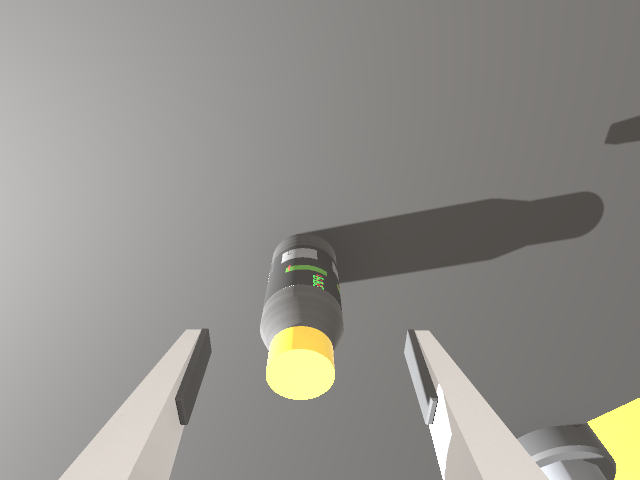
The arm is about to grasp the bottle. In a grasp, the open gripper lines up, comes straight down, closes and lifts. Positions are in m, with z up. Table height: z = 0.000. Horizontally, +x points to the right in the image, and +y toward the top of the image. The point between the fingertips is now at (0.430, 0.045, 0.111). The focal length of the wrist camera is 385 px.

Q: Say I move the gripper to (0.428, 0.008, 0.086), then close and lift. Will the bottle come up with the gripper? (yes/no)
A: yes

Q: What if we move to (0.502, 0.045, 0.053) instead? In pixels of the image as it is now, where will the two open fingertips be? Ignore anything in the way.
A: (398, 250) and (533, 251)

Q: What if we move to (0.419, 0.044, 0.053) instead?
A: (216, 253) and (352, 254)

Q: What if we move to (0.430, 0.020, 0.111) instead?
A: (218, 394) and (396, 394)

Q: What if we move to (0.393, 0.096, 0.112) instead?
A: (37, 187) and (282, 190)

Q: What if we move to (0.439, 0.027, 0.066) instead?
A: (260, 300) and (399, 301)

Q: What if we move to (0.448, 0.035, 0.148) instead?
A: (255, 473) and (506, 472)

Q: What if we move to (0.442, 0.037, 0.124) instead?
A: (244, 387) and (451, 387)

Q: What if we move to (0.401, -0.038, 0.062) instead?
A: (197, 397) and (315, 398)
